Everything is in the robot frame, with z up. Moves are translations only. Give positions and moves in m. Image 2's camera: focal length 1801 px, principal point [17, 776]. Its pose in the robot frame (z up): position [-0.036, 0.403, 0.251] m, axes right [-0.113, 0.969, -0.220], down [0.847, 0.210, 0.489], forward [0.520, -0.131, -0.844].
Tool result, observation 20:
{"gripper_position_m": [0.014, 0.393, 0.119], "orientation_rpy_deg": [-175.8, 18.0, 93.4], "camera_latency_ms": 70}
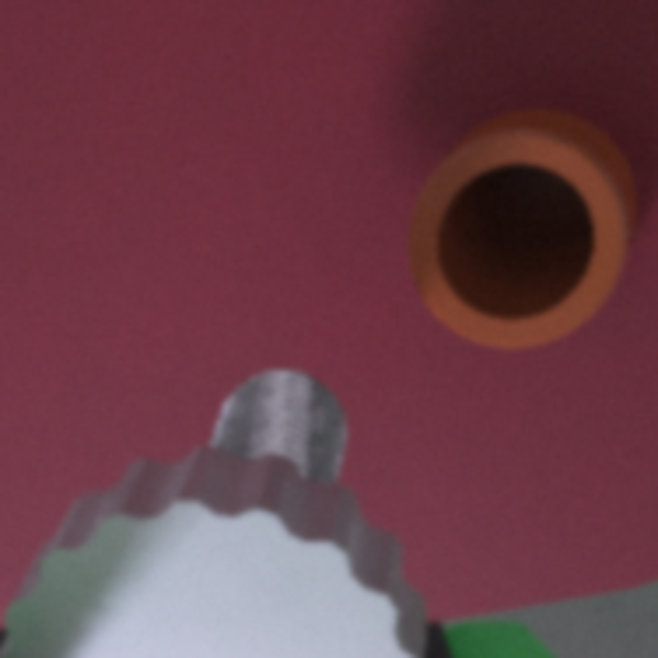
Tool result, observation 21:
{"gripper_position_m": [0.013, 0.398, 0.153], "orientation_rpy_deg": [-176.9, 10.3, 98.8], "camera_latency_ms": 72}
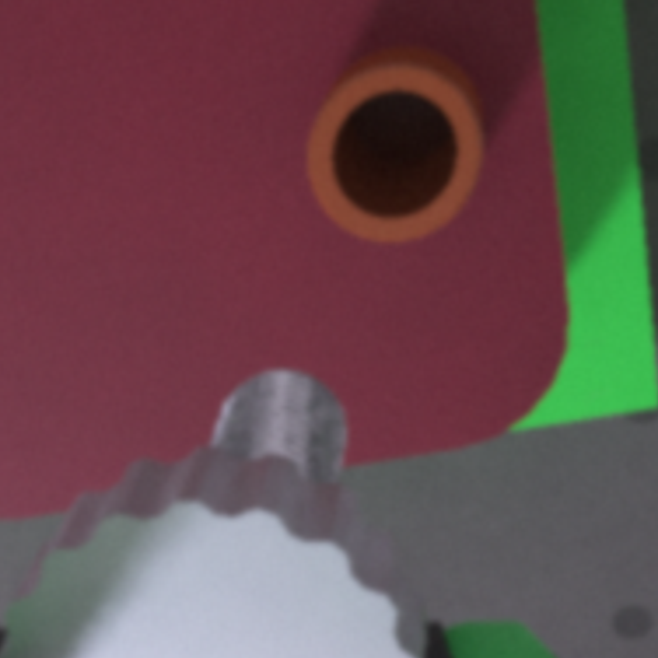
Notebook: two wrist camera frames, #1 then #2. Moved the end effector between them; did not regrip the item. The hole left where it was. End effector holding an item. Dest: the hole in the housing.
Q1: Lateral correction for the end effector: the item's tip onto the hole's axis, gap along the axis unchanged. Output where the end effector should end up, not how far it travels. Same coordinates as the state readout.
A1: [0.000, 0.402, 0.153]
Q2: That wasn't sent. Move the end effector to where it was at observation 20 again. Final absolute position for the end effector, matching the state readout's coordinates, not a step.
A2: [0.014, 0.393, 0.119]
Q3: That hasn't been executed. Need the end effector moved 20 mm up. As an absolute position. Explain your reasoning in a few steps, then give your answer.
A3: Now at [0.013, 0.398, 0.153]
Move by [0.000, 0.000, 0.020]
x: 0.013 + 0.000 = 0.013
y: 0.398 + 0.000 = 0.398
z: 0.153 + 0.020 = 0.173
Answer: [0.013, 0.398, 0.173]
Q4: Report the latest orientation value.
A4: [-176.9, 10.3, 98.8]
